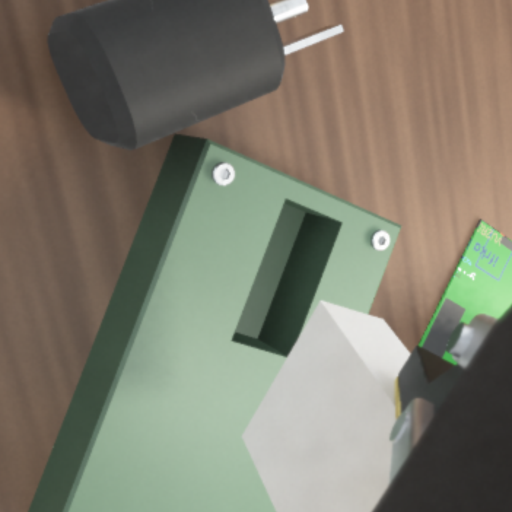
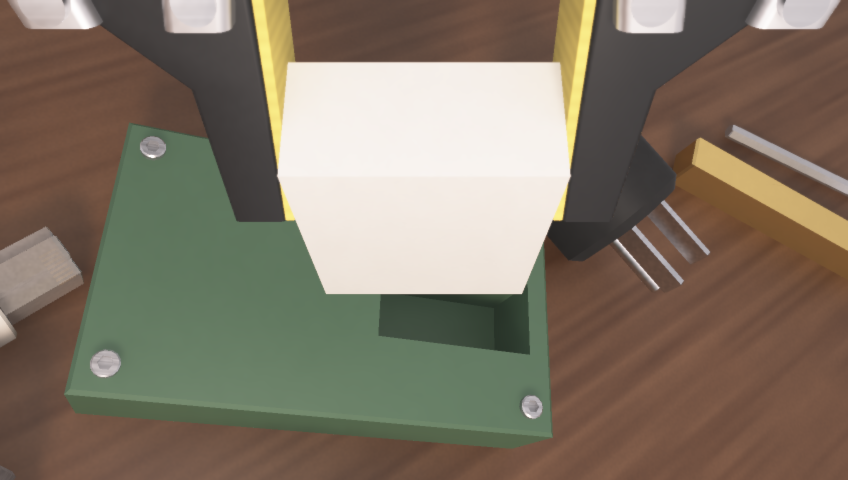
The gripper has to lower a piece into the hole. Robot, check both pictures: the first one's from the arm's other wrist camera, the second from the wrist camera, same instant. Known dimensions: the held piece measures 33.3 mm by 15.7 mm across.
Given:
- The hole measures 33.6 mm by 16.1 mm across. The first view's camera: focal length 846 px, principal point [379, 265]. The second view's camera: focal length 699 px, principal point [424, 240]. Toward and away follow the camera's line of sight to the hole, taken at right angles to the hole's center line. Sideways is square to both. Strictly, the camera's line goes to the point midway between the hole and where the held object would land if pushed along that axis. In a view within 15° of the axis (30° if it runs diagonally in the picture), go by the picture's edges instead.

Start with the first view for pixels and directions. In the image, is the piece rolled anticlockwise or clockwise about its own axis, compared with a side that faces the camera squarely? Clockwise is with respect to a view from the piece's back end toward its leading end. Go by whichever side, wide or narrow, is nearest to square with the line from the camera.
Anticlockwise
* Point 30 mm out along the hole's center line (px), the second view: [521, 257]
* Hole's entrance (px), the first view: [288, 280]
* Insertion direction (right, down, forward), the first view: [-0.55, -0.18, 0.82]
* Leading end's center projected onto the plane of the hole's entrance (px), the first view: [260, 345]
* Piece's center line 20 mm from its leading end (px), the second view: [423, 200]
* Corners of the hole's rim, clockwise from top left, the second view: [382, 261], [527, 284], [530, 354], [378, 335]
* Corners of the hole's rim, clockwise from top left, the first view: [285, 198], [342, 222], [290, 358], [231, 340]
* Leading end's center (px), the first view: [312, 377]
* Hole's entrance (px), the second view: [457, 308]
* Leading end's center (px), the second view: [423, 250]
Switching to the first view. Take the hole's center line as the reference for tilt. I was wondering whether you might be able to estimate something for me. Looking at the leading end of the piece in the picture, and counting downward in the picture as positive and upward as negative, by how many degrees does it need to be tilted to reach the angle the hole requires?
+19°
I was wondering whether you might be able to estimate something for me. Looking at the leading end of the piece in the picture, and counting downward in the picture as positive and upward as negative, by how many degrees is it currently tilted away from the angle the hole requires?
-19°
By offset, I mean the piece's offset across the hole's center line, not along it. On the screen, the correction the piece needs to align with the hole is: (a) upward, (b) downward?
(a) upward
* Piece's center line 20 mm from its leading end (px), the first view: [351, 442]
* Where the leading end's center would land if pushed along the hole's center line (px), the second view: [384, 294]
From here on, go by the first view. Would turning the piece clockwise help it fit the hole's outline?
Yes.
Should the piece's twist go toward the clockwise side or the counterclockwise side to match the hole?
clockwise
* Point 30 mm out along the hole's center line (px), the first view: [358, 310]
